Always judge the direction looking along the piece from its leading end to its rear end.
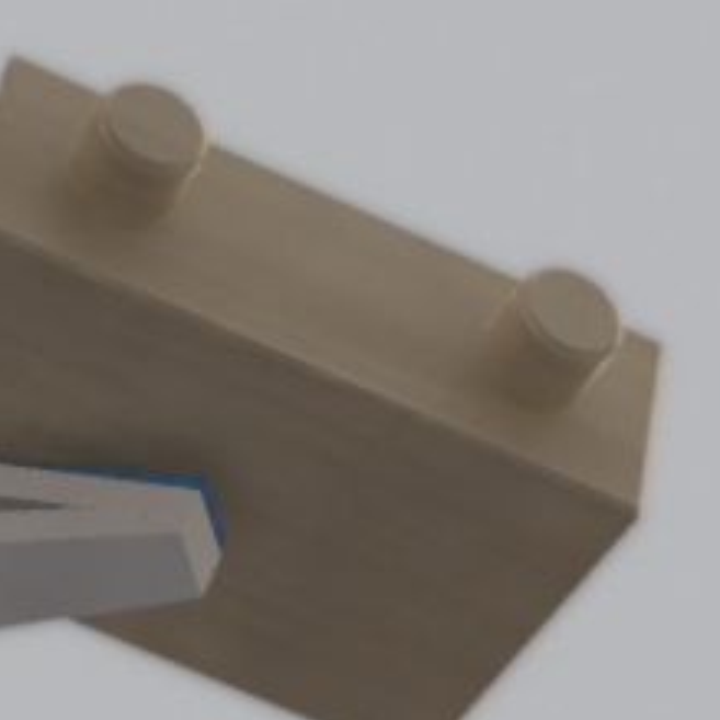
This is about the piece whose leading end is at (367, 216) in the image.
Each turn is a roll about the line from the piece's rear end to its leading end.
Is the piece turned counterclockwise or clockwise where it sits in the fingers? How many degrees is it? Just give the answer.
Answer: 8 deg counterclockwise
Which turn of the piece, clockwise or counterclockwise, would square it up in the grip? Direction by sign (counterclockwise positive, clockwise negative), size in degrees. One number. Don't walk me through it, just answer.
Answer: -8
